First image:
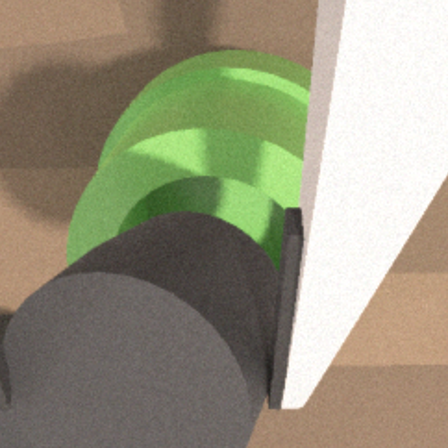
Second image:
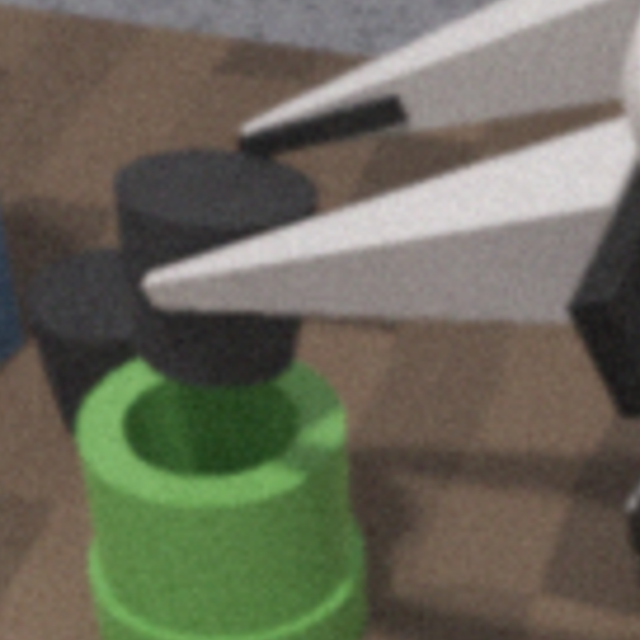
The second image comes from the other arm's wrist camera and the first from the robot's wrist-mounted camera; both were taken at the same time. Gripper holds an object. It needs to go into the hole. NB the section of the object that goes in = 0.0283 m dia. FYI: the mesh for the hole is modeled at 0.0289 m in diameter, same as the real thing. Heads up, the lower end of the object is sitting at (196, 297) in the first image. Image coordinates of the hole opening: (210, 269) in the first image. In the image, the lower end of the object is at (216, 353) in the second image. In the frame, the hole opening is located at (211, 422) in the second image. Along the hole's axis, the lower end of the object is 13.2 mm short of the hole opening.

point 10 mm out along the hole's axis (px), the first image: (200, 301)
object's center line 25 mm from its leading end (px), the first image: (122, 393)
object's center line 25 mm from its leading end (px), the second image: (216, 190)
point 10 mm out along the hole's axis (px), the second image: (205, 368)
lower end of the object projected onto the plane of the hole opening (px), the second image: (224, 424)
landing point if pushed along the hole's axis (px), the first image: (209, 255)
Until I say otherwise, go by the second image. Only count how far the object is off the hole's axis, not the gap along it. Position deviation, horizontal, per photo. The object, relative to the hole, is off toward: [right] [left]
Right
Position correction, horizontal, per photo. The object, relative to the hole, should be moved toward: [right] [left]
Left
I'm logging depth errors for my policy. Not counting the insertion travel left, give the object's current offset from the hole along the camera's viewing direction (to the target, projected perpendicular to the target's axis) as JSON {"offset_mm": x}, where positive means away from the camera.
{"offset_mm": -1}
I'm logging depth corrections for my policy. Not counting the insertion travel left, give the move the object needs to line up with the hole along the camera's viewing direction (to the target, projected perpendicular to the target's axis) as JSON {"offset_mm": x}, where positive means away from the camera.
{"offset_mm": 1}
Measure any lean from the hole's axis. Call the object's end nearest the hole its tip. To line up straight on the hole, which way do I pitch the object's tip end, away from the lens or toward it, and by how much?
Away from the lens, 9°
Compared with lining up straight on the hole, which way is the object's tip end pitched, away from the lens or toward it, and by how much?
Toward the lens, 9°
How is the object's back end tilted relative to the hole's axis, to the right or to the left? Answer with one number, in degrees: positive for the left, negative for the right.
-6
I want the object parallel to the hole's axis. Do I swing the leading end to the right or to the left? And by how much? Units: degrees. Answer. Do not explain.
right, 6°
